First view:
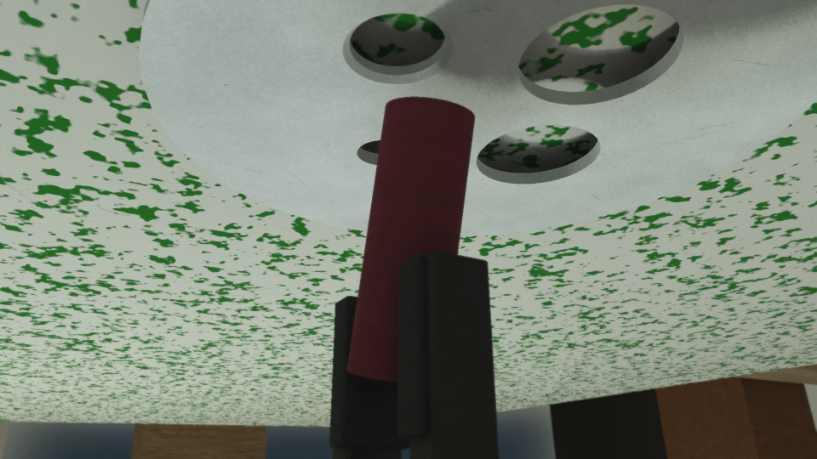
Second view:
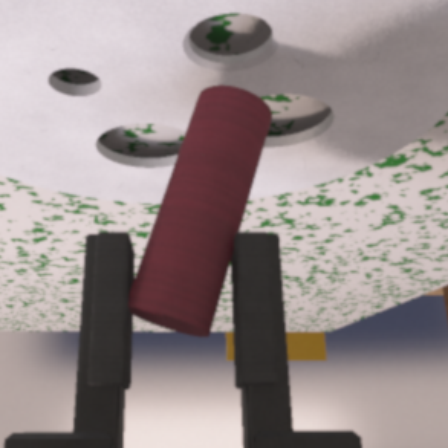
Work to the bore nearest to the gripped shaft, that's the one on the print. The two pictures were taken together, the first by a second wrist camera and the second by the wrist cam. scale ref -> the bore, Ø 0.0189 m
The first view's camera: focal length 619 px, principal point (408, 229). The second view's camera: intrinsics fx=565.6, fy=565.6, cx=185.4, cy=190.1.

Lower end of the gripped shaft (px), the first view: (430, 112)
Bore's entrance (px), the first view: (397, 51)
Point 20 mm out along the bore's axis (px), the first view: (400, 141)
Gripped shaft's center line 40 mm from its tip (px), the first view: (401, 322)
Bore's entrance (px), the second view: (230, 44)
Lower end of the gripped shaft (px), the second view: (234, 108)
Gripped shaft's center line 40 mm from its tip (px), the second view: (181, 274)
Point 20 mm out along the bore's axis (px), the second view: (234, 124)
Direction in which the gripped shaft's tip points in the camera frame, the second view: [0.30, -0.88, 0.36]
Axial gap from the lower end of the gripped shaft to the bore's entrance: 12.7 mm
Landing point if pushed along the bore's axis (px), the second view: (232, 60)
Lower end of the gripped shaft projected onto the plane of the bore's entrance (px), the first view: (427, 58)

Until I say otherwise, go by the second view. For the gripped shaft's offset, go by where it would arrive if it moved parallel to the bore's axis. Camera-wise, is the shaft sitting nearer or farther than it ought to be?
farther

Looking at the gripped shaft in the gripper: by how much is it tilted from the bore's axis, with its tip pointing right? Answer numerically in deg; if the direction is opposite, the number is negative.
+17

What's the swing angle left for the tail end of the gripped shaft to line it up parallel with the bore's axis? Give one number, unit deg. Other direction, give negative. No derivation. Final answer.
-17

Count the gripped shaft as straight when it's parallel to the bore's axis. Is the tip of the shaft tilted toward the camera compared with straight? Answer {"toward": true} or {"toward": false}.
{"toward": false}

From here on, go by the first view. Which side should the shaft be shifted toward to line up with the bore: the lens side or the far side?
the lens side
